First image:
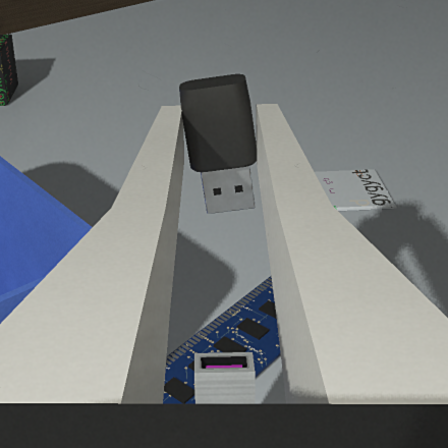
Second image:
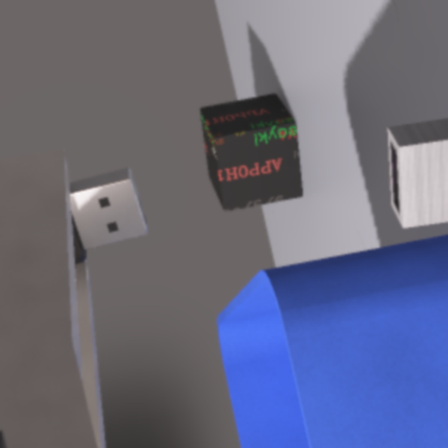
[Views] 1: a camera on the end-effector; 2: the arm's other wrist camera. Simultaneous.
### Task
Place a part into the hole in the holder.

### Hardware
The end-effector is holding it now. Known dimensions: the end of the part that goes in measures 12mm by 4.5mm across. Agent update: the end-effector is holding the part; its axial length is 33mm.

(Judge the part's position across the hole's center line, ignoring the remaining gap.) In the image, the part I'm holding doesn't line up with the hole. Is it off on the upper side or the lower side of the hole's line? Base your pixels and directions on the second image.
upper
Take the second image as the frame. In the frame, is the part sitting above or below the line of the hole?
Above
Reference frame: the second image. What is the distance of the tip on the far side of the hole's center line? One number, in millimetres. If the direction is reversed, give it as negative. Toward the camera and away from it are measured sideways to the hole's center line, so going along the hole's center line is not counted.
-0.3
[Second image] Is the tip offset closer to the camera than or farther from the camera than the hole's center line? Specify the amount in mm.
Closer, 0.3 mm
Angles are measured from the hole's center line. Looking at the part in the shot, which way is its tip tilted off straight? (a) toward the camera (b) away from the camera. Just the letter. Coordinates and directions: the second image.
a
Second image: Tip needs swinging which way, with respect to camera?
Away from the camera.
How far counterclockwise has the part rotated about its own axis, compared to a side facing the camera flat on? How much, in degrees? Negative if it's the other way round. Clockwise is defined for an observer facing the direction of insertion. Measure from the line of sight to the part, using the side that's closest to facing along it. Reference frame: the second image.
-29
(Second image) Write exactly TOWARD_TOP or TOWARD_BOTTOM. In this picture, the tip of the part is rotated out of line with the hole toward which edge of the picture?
TOWARD_TOP
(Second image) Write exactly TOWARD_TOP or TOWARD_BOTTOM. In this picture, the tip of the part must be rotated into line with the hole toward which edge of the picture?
TOWARD_BOTTOM
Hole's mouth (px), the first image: (223, 362)
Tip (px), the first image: (231, 207)
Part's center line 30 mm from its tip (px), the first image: (213, 92)
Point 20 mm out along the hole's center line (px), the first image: (222, 296)
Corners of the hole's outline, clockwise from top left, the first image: (200, 357), (246, 356), (247, 367), (201, 368)
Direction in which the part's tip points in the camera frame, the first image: [0.15, 0.94, 0.30]
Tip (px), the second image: (139, 200)
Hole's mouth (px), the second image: (395, 177)
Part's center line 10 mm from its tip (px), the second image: (85, 214)
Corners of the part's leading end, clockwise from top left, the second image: (129, 166), (147, 222), (148, 234), (130, 178)
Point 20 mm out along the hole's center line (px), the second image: (280, 194)
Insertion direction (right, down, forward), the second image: [0.99, -0.15, -0.08]
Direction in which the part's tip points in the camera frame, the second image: [0.96, -0.25, -0.15]
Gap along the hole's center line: 44.7 mm
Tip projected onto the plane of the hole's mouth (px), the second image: (393, 162)
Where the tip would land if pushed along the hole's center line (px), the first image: (232, 359)
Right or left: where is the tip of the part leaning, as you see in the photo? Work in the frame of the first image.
right
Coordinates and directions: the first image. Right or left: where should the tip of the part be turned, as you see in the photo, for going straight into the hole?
left
